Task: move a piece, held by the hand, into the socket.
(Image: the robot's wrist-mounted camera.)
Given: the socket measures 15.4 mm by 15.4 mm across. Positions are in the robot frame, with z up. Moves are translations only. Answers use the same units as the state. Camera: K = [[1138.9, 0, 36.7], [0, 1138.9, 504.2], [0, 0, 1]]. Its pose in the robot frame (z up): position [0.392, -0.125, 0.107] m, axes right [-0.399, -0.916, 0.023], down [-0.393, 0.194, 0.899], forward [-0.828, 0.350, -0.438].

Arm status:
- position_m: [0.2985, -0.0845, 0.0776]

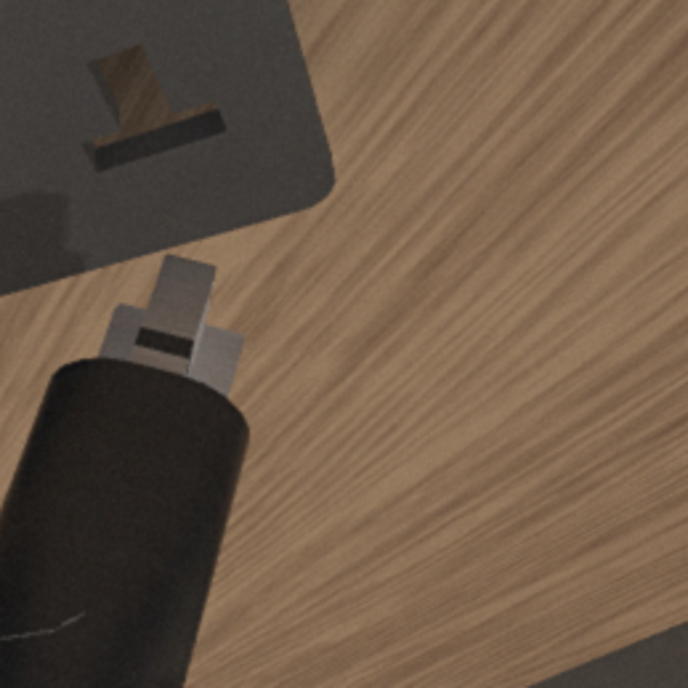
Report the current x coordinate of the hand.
0.2985 m

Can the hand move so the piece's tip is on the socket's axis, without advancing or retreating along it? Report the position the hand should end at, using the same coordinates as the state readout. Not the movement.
[0.3130, -0.0852, 0.0776]
